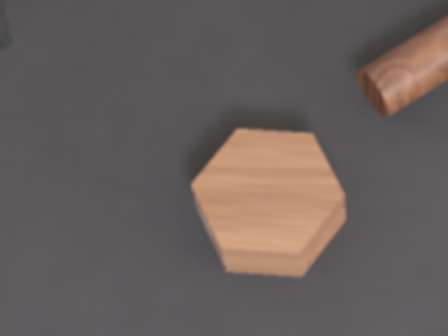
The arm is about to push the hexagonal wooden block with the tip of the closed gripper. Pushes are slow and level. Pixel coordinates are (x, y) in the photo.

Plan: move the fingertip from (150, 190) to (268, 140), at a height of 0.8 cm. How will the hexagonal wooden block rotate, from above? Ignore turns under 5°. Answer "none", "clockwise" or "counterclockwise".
clockwise
